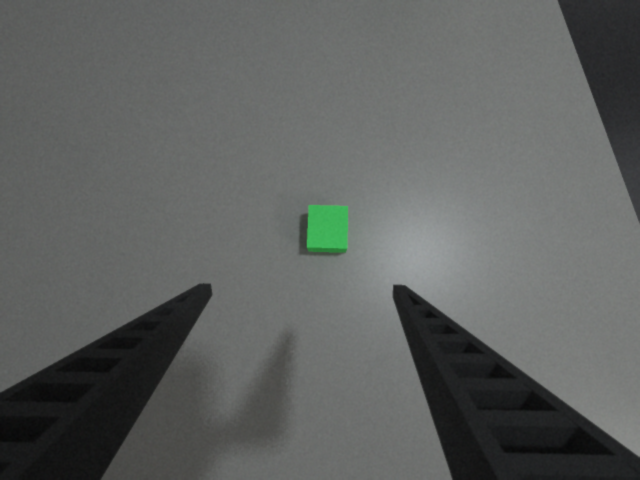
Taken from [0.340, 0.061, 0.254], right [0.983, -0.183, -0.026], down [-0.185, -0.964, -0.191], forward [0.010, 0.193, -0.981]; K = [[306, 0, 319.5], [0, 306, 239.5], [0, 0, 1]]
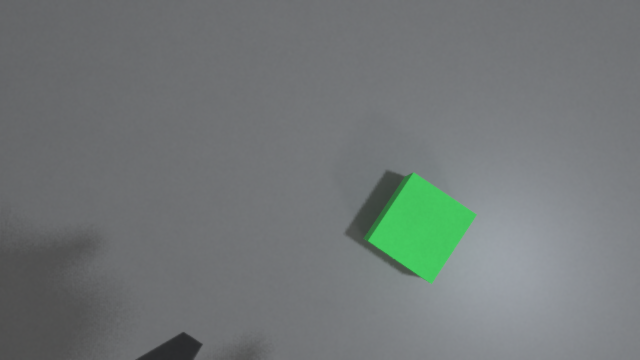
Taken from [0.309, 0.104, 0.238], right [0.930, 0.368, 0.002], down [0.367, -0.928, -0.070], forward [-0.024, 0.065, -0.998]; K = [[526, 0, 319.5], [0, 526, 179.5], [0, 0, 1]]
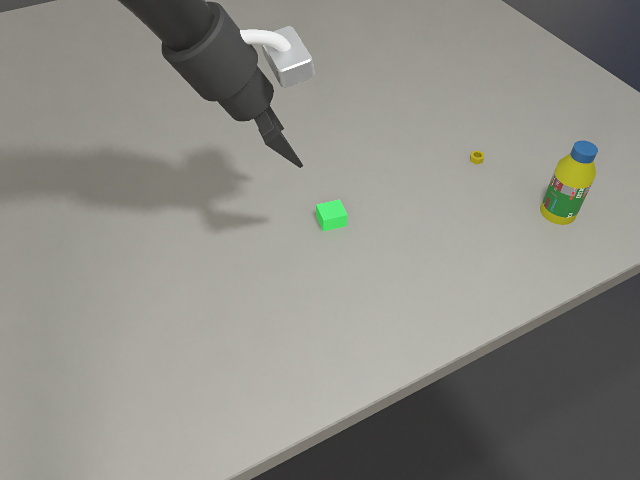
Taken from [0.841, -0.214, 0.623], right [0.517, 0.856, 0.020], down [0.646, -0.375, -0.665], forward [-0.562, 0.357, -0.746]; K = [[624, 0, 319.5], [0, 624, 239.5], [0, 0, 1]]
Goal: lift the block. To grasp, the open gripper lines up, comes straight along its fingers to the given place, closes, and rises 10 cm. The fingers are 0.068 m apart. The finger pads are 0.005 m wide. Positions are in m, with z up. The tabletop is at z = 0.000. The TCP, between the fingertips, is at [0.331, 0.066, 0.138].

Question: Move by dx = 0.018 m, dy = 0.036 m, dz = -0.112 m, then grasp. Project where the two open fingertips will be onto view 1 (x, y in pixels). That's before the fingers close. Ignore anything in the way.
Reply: [284, 242] and [374, 242]

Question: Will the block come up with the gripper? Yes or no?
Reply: No

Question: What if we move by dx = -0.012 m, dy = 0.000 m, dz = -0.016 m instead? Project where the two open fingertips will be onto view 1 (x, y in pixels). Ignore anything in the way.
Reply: [197, 295] and [356, 297]

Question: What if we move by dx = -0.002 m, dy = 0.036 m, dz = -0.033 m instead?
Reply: [224, 221] and [358, 222]

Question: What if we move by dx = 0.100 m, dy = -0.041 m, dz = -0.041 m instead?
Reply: [455, 337] and [598, 339]

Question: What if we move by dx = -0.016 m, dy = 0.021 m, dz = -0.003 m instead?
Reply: [168, 244] and [338, 244]

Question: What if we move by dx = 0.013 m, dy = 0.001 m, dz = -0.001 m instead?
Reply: [245, 279] and [425, 281]

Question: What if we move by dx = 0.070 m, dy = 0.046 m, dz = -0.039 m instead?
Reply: [357, 181] and [487, 181]

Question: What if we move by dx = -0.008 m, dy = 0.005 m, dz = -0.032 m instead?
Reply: [219, 284] and [360, 285]

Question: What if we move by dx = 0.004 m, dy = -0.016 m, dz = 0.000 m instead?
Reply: [226, 331] and [412, 333]
